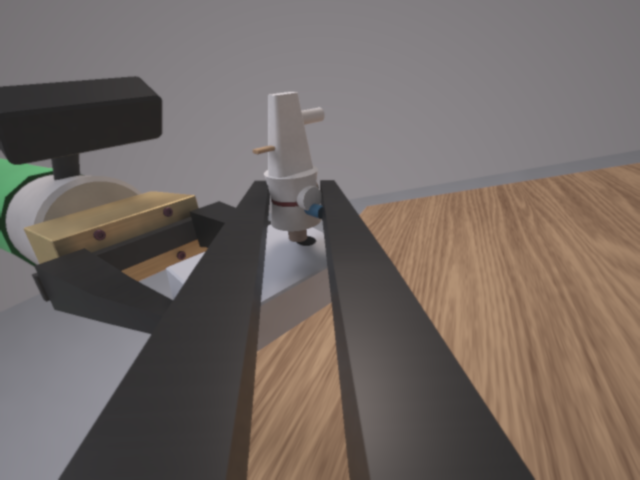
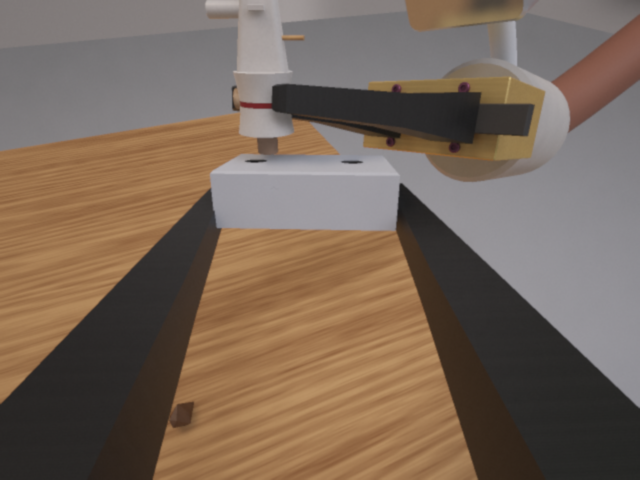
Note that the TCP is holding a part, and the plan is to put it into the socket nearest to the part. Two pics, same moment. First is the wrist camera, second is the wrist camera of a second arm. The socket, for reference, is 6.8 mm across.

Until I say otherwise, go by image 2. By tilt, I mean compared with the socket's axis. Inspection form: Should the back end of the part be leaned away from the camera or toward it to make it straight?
The back end should be leaned 7° away from the camera.

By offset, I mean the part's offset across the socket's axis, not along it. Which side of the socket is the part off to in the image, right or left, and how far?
Right, 4 mm

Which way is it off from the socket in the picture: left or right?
Right

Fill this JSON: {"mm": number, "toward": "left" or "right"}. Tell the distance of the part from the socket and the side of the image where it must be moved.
{"mm": 4, "toward": "left"}
